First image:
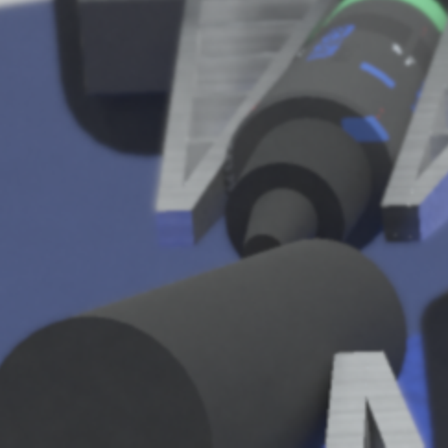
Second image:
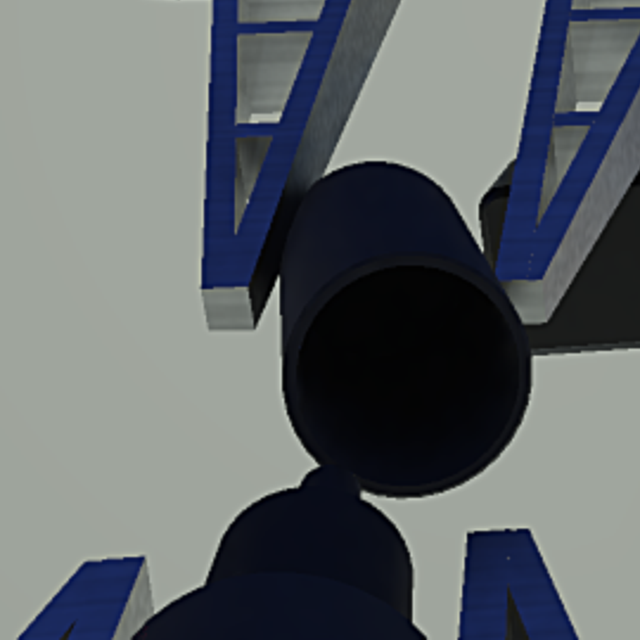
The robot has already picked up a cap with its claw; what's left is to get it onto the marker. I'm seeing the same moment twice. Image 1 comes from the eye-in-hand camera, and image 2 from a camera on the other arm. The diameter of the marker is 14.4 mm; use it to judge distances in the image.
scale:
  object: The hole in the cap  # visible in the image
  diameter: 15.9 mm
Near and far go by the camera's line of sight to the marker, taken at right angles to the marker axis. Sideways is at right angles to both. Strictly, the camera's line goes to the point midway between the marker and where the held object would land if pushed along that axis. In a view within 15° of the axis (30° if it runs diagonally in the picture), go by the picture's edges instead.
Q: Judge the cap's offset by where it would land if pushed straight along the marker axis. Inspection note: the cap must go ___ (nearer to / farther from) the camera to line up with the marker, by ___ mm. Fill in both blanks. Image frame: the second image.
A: Farther from, 8 mm

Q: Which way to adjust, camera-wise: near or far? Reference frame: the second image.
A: Far.

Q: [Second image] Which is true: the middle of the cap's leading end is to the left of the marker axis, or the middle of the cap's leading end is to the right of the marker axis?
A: Right

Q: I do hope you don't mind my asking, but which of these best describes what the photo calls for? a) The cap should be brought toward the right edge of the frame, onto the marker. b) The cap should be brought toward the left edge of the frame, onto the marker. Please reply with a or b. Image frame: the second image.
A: b

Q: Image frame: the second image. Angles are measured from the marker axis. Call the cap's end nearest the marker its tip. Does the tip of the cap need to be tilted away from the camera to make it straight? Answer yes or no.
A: yes

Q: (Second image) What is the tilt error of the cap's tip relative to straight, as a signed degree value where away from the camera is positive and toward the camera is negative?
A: -13.8°

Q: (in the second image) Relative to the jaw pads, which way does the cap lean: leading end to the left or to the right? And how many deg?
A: 14.3° right

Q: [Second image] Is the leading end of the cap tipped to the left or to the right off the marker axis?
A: Right

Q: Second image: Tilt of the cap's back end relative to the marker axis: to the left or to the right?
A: Left
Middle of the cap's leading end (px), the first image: (319, 331)
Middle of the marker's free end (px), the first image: (263, 254)
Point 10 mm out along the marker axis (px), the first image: (242, 289)
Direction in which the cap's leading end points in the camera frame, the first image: [0.30, 0.06, 0.95]
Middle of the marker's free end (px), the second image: (330, 492)
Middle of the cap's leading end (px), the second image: (408, 376)
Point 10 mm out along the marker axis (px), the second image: (343, 425)
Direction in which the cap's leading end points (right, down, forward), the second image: [0.14, 0.06, -0.99]
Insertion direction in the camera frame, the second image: [0.01, 0.27, -0.96]
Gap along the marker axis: 4 mm
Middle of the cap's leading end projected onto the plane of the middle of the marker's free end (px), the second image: (404, 403)
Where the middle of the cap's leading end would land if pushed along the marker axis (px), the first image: (326, 316)

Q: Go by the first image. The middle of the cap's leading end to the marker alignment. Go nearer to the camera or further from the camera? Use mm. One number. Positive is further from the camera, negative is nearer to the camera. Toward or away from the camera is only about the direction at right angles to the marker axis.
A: -3

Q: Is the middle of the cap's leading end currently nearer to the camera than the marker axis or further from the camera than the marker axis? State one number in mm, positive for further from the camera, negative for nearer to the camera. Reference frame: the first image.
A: 3

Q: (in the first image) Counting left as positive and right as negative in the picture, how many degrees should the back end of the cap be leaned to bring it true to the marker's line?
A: -13.4°

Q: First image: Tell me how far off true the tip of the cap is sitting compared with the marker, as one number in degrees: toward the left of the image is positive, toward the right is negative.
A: -13.4°

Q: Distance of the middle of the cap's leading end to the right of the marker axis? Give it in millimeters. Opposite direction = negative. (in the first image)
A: 8
